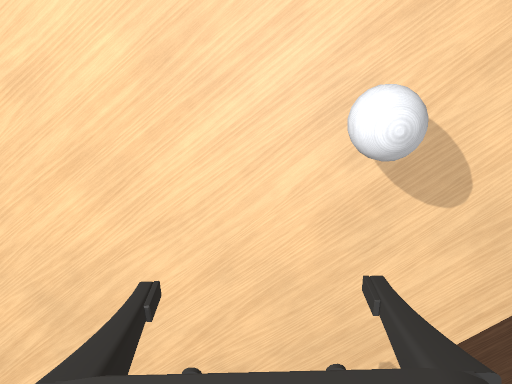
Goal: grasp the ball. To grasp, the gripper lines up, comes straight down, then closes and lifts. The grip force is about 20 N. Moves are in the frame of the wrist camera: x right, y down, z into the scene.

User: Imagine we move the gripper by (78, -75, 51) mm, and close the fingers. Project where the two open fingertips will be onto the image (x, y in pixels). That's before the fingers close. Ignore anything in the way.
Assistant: (330, 122) and (480, 117)

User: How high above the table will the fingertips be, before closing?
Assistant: 25 mm

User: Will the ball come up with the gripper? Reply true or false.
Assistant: true
